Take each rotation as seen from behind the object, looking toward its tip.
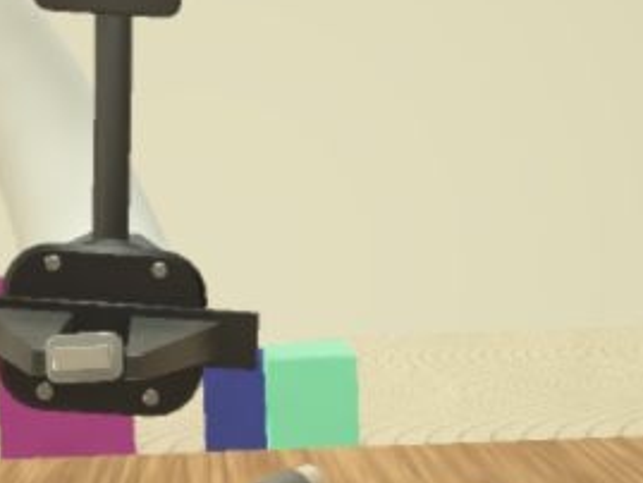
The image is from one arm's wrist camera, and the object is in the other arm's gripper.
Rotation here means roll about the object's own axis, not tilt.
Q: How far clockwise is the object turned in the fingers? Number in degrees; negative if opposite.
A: 7
